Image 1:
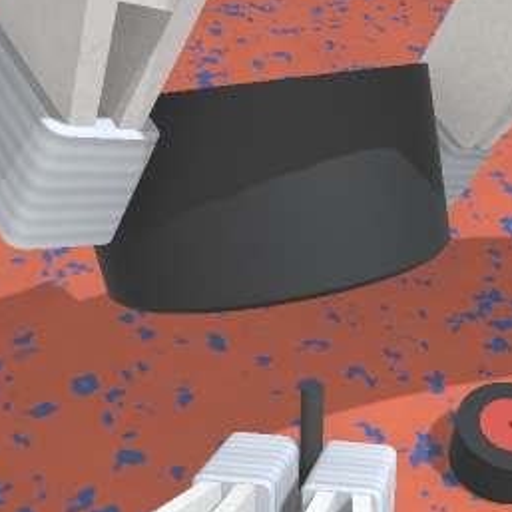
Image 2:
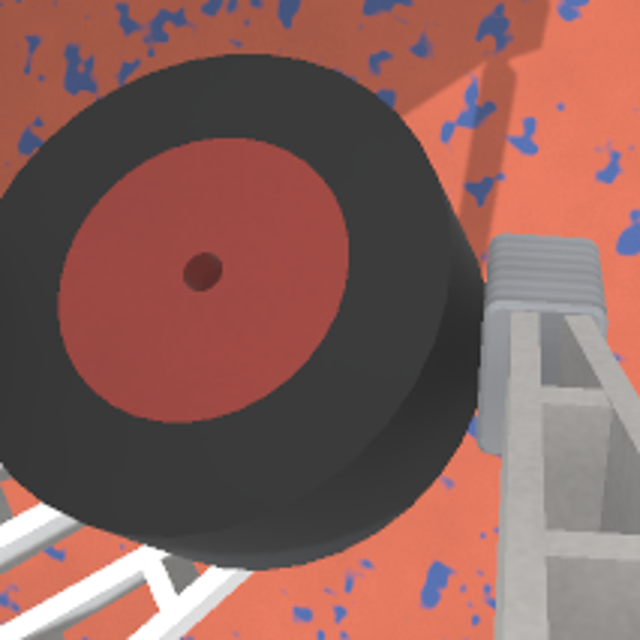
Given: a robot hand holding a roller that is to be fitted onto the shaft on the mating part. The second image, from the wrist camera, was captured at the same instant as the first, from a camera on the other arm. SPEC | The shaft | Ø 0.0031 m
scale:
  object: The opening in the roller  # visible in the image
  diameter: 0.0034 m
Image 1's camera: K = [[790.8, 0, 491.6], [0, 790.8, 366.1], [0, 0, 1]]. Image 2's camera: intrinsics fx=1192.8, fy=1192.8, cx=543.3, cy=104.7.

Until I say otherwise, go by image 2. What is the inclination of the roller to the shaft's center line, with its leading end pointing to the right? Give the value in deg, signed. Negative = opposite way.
7.7

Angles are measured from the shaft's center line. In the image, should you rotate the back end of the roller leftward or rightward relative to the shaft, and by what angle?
Rightward, 7.7°

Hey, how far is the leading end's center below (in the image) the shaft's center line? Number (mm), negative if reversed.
-3

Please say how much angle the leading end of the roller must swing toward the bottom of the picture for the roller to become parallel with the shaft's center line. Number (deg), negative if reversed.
-9.5

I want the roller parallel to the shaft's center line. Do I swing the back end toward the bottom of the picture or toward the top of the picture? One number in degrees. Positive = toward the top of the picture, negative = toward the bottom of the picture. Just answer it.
-9.5
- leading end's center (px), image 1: (287, 263)
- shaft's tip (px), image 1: (312, 386)
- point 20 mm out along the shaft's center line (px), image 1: (316, 237)
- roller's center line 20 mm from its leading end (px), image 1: (252, 98)
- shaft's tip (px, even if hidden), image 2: (324, 393)
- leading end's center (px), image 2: (283, 346)
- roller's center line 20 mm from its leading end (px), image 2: (210, 278)
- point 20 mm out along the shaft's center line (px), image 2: (291, 375)
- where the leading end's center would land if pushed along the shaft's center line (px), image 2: (310, 363)
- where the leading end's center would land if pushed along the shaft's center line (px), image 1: (285, 382)

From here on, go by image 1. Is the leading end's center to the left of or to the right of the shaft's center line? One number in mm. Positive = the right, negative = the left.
-4
